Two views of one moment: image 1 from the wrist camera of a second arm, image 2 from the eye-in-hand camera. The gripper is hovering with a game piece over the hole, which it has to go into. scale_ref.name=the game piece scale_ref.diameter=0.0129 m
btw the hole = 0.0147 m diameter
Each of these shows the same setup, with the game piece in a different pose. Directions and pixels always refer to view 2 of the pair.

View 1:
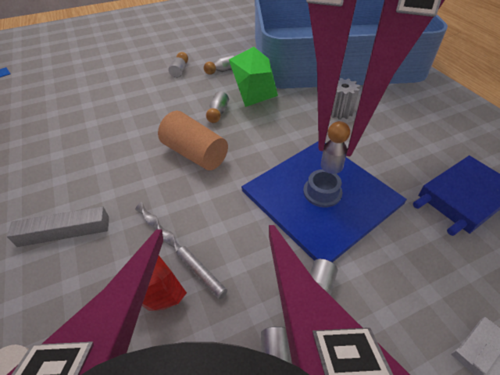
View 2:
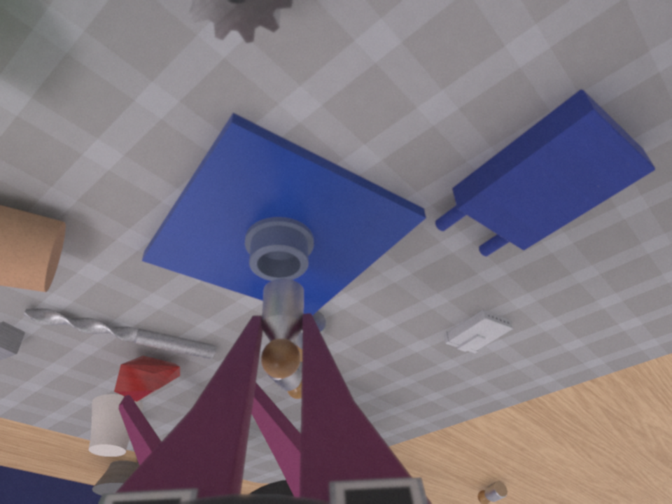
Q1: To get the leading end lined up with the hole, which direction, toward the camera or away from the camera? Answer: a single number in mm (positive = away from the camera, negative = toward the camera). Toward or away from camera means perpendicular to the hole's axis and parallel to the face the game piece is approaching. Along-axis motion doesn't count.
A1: 1.5

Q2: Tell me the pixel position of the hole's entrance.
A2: (278,264)

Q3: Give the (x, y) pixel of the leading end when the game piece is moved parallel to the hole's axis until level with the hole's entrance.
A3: (284,262)

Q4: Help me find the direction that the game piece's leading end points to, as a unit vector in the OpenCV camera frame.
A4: [-0.03, -0.76, 0.64]

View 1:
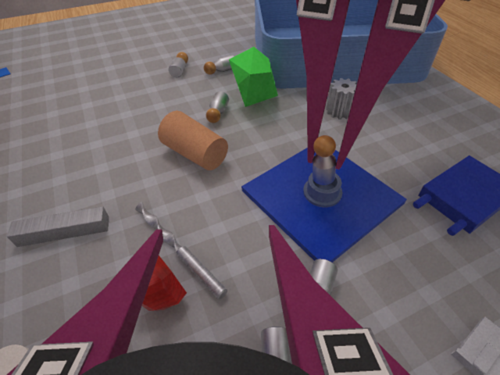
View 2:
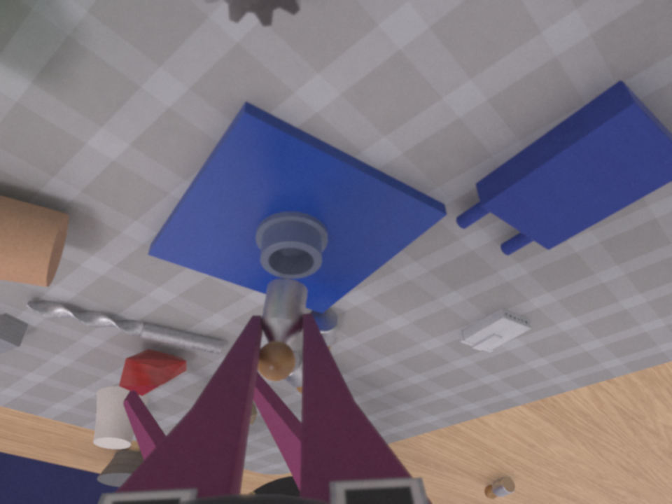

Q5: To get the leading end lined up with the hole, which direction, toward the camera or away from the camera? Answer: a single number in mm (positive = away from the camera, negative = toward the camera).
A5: -4.5

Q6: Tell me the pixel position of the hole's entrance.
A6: (291,261)

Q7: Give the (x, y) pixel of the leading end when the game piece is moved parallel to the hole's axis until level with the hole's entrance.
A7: (288,269)

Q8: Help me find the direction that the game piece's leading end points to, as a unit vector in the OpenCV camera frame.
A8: [0.09, -0.83, 0.55]

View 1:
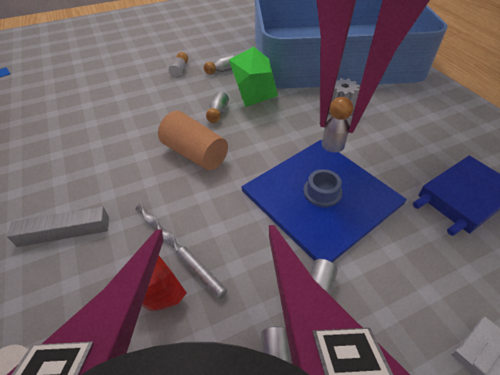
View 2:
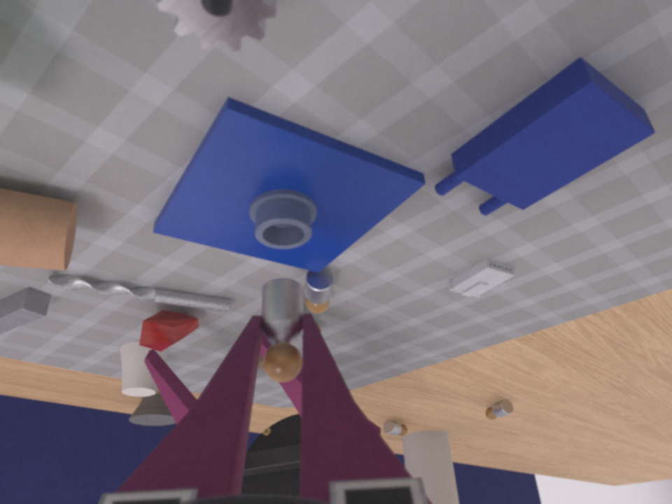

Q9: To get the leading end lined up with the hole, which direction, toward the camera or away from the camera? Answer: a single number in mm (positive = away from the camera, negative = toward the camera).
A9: 5.8

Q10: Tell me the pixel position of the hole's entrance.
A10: (283,235)

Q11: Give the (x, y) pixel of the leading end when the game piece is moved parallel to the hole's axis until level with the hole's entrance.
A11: (281,226)

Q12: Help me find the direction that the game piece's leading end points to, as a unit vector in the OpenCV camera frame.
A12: [-0.06, -0.86, 0.50]

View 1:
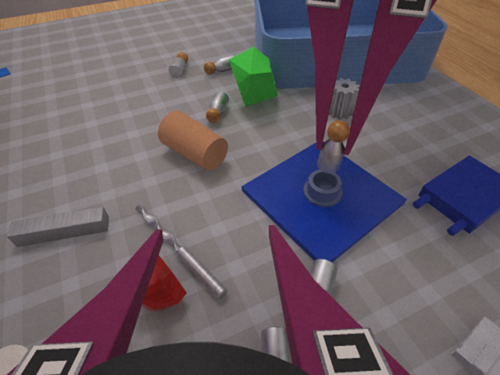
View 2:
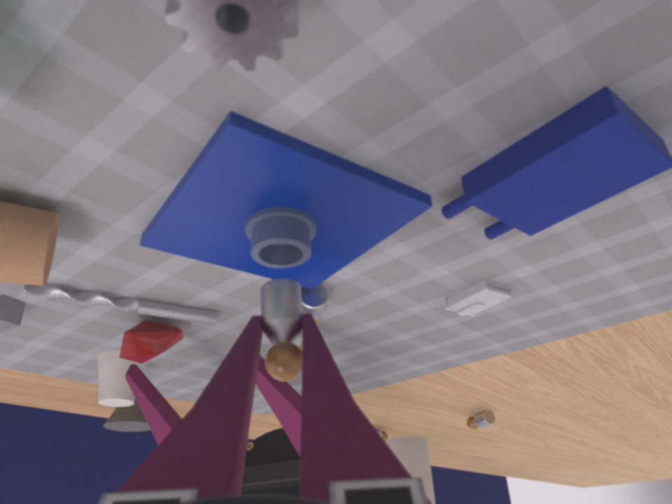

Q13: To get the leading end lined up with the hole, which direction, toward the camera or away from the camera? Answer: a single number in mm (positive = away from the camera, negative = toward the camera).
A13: 0.0

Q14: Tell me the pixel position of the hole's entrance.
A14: (280,254)

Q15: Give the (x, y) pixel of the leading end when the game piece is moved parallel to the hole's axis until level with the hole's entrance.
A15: (280,254)

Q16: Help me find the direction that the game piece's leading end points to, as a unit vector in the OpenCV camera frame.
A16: [-0.11, -0.84, 0.53]
